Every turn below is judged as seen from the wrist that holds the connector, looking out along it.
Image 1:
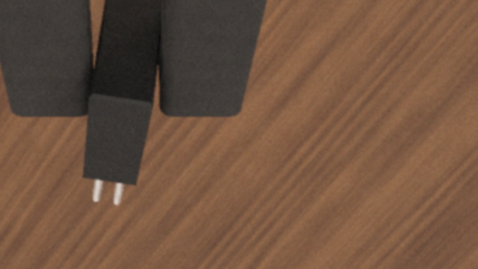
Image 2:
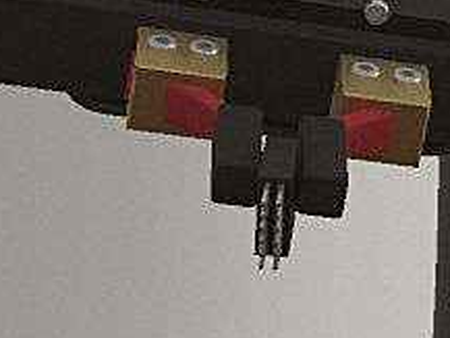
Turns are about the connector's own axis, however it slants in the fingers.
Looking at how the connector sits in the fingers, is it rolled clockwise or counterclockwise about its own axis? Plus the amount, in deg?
Clockwise, 6°

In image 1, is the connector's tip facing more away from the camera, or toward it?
Away

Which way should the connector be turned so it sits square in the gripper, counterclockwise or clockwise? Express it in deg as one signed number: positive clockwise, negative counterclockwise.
-6
